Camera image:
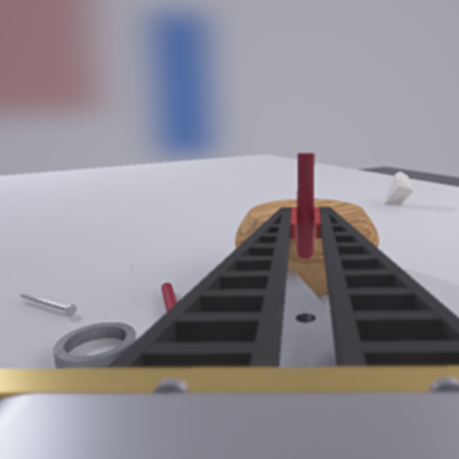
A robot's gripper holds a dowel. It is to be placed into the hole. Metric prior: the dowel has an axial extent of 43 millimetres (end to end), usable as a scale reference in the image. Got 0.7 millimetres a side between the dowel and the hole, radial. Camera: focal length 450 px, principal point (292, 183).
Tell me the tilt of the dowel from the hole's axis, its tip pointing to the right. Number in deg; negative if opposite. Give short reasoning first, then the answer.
Tip at (305, 258)
30 mm back along its center line: (305, 186)
If it were straight, that would be at (304, 186)
The difference has a component of 1.1 px to the right
At about 2.52 px/mm, that's 1.1 / 2.52 = 0.4 mm
Its top leans asin(0.4 / 30) = 1° that way, so its tip points to the left
So: -1
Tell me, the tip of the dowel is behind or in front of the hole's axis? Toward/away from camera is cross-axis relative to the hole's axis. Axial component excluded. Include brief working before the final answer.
Tip at (305, 258), hole at (305, 317)
Gap along the axis ≈ 24.1 mm
Pushed straight in, it lands at (305, 314)
Its miss has a component of 3.9 px away from the viewer
Scale that way ≈ 1.12 px/mm
Offset = 3.9 / 1.12 = 3.5 mm
So: Behind
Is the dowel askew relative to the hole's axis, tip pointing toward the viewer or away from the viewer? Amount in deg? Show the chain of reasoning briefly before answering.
If it were straight, the dowel would be seen about 70° from end-on
It's seen about 72° from end-on
Its top leans 72 - 70 = 2° away from the viewer, so its tip points toward the viewer
So: Toward, 2°
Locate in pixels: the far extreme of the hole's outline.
(305, 313)
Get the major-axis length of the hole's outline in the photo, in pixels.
21 px
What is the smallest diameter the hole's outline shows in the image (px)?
10 px
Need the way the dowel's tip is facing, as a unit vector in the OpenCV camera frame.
[0.00, 0.99, 0.15]
